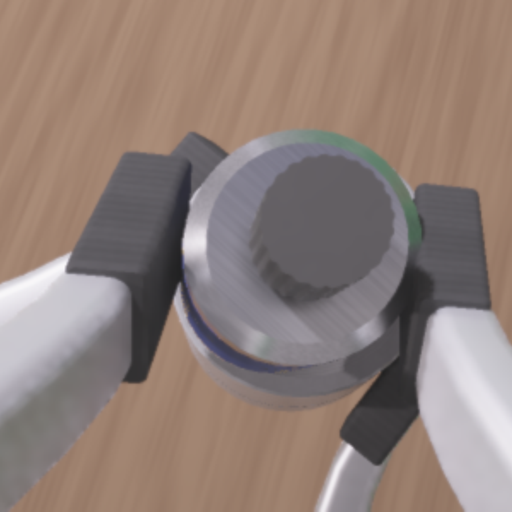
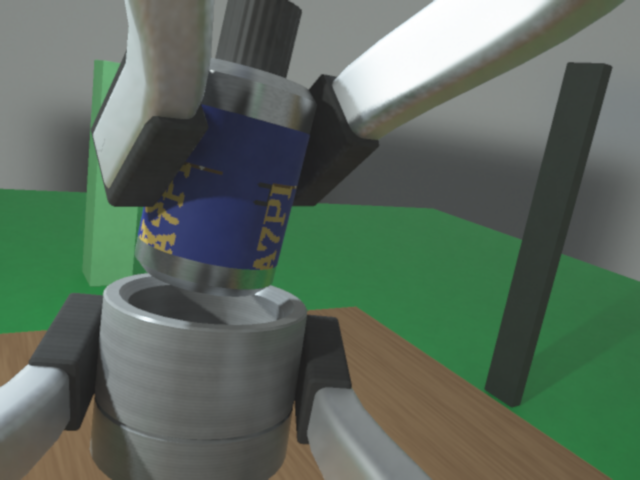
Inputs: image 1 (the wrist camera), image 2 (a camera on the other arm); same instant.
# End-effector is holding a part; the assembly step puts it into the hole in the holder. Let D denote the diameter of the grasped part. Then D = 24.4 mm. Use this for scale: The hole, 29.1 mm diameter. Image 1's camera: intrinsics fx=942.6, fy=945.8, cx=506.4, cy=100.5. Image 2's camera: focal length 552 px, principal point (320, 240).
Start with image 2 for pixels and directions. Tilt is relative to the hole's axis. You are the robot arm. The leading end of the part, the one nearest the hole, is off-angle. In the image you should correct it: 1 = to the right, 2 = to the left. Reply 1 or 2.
1
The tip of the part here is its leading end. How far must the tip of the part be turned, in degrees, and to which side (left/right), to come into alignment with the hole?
6 degrees, right
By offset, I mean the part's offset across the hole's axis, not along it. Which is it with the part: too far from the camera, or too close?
Too close to the camera, 6.0 mm.
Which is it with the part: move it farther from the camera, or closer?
Move it farther from the camera, 6.0 mm.
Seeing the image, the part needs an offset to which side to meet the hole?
The right
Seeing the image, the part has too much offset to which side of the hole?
The left
